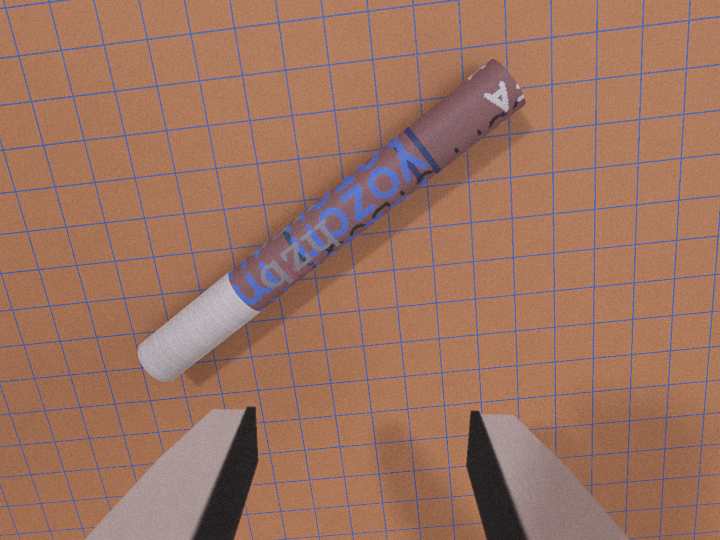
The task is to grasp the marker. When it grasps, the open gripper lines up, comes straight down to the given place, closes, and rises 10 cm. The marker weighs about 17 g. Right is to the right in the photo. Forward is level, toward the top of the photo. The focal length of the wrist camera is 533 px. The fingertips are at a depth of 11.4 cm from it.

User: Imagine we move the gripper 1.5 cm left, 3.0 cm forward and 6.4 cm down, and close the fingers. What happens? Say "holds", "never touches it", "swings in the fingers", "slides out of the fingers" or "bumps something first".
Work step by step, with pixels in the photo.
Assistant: Open fingertips: (246, 231) and (390, 234)
Their height above the table: 0.6 cm
Way in: clear.
The fingers overlap it by 1.0 cm from their tips.
Width at the pads: 4.0 cm
Once gripped, the pads press on it head-on.
Weight: about 17 g
Center of mass: (317, 233), 0.1 cm horizontally from the middle of where it's gripped
The pads can hold that.
Answer: holds

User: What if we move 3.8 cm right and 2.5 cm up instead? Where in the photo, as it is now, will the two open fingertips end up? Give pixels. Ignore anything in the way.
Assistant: (450, 519) and (718, 525)

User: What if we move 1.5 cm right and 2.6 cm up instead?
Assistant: (314, 524) and (585, 530)

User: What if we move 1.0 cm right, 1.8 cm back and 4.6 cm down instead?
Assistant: (322, 399) and (469, 402)

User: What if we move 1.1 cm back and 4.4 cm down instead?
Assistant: (288, 380) and (439, 382)

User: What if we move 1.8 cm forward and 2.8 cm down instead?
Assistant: (275, 308) and (452, 311)

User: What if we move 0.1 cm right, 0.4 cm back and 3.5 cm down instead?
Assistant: (288, 374) and (448, 377)

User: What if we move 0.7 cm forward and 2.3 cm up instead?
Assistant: (228, 478) and (494, 484)
